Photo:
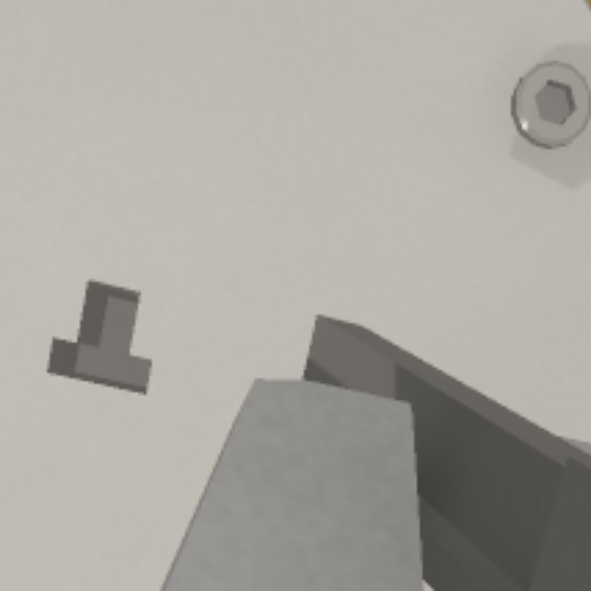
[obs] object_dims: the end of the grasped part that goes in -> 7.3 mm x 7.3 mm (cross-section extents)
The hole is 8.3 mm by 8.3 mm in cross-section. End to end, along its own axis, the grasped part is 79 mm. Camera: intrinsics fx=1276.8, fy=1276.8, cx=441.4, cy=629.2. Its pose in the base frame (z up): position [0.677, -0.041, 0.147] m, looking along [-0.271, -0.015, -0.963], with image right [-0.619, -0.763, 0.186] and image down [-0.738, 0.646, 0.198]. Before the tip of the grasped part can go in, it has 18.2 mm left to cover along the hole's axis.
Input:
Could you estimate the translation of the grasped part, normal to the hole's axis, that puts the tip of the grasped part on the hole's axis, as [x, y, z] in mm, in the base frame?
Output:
[12.8, 11.4, 0.0]
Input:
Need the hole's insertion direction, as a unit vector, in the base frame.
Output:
[0.00, 0.00, -1.00]
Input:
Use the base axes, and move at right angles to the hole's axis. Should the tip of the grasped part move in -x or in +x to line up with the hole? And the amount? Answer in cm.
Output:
1.28 cm +x
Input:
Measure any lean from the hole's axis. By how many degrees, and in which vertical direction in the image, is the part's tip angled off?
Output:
9.1° up
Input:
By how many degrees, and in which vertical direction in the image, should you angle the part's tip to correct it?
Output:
9.1° down
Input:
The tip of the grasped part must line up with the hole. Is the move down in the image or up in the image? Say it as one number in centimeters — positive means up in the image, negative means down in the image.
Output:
0.28
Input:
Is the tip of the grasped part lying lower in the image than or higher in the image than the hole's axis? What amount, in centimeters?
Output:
0.28 cm lower
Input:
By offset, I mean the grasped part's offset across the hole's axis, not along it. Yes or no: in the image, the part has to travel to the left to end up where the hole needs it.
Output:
Yes
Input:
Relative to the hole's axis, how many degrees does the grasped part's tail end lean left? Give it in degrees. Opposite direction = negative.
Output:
-6.3
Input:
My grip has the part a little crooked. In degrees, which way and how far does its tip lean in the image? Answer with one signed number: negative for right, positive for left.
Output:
6.3°
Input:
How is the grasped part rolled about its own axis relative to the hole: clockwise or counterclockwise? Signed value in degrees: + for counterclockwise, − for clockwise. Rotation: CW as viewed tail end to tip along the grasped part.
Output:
0.0
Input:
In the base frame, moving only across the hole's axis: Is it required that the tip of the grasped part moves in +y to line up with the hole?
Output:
yes
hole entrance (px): (105, 335)
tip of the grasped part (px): (327, 368)
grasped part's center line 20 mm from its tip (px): (397, 422)
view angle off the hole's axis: 3.9 degrees
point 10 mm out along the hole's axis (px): (96, 331)
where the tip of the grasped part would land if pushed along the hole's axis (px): (306, 368)
